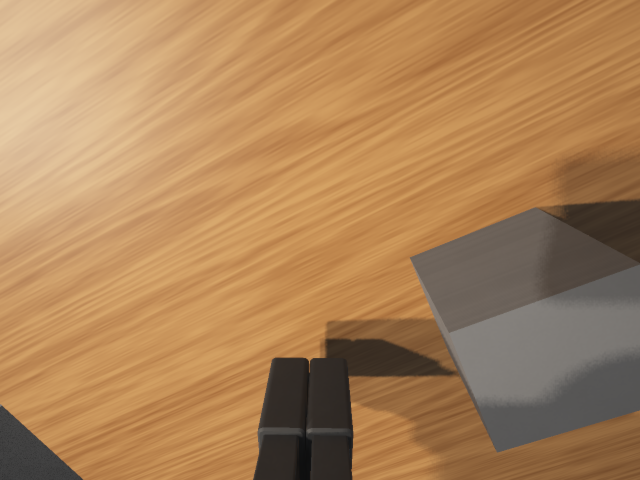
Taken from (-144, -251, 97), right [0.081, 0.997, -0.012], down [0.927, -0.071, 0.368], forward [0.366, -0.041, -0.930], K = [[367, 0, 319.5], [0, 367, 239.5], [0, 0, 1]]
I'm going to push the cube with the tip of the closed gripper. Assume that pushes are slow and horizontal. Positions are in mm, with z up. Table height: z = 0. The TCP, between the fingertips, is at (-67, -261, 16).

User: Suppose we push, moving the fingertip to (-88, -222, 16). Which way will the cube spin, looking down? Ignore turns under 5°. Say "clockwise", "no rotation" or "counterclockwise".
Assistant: clockwise

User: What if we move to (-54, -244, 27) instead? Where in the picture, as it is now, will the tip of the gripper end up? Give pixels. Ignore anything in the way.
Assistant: (375, 452)

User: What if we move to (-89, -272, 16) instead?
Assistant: (259, 324)

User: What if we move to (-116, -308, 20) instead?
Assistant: (87, 248)
